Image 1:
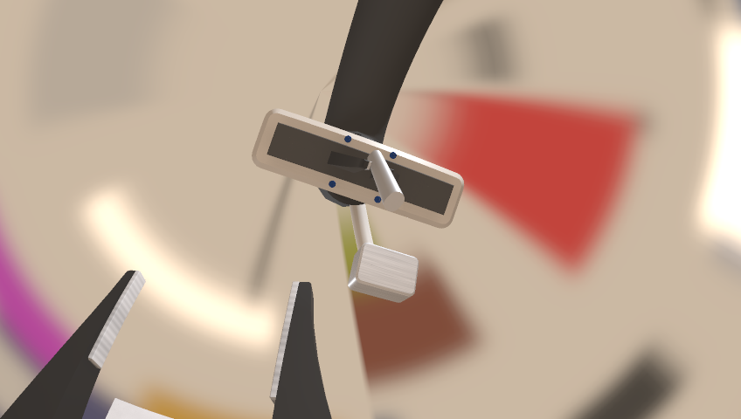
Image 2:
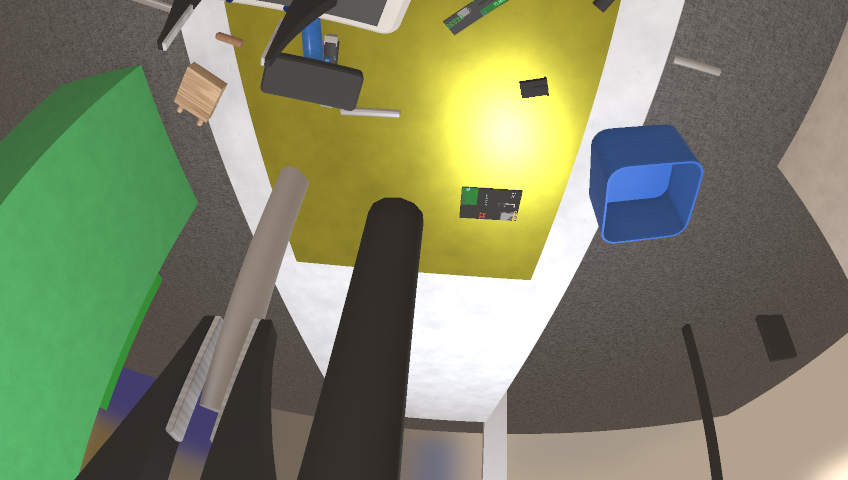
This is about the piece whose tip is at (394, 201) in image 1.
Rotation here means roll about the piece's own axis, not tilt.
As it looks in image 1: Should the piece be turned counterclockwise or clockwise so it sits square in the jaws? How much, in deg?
20 degrees counterclockwise
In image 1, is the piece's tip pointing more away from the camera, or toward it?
toward
